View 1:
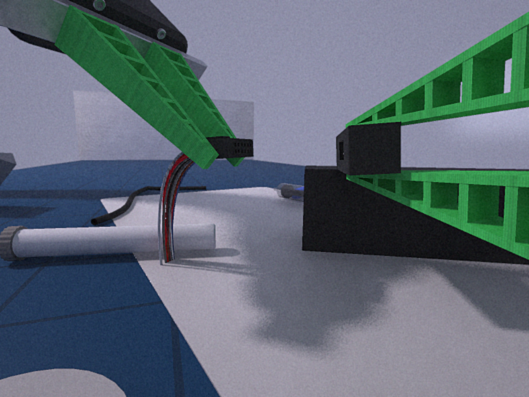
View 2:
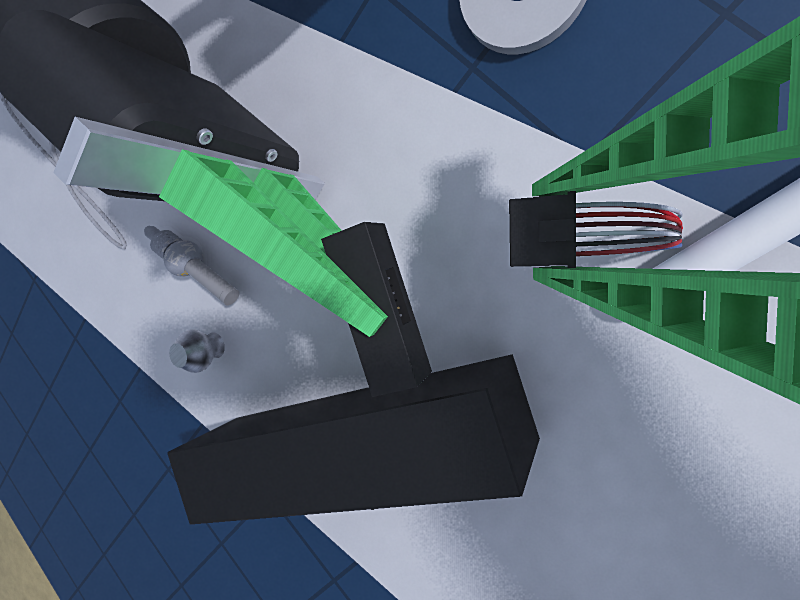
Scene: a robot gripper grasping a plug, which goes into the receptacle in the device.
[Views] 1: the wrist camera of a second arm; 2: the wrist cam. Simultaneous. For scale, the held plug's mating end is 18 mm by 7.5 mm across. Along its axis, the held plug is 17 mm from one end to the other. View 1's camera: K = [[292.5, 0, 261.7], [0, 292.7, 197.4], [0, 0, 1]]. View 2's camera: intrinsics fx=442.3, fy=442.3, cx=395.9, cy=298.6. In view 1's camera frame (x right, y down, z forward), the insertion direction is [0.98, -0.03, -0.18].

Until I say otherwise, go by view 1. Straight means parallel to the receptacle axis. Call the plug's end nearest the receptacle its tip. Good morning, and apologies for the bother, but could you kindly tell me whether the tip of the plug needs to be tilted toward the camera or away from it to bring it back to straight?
Away
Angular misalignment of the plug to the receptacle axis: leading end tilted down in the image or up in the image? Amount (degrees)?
down, 0.7°
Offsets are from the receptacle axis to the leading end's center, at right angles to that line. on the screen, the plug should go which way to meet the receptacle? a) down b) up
a
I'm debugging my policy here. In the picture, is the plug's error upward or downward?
Upward
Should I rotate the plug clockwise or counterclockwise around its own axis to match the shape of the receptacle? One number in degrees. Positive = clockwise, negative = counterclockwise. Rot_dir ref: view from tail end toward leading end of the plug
-0.8
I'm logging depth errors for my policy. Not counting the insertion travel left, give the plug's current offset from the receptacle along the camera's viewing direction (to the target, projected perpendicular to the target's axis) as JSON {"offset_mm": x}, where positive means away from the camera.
{"offset_mm": -6.9}
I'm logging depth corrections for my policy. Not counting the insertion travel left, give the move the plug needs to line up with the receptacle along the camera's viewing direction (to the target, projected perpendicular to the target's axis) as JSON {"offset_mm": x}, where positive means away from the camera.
{"offset_mm": 6.9}
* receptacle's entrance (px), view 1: (341, 150)
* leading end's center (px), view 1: (243, 148)
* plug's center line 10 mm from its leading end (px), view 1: (222, 149)
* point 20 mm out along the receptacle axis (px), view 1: (291, 153)
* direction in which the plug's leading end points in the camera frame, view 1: [0.90, 0.03, -0.44]
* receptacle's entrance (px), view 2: (398, 295)
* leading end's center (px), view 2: (511, 233)
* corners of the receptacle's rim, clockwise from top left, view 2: (384, 269), (393, 267), (411, 321), (403, 325)
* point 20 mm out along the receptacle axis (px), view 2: (457, 277)
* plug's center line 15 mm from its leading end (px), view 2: (569, 230)
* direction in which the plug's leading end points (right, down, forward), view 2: [-0.93, 0.00, 0.37]
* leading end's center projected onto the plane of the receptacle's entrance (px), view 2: (387, 275)
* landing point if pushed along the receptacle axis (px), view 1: (342, 141)
